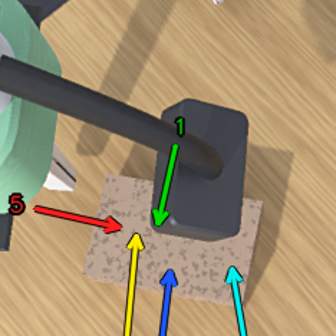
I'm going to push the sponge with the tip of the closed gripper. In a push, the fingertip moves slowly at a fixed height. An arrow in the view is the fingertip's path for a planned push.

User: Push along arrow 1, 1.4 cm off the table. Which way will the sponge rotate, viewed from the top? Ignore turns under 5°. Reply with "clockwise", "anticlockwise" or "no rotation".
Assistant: anticlockwise
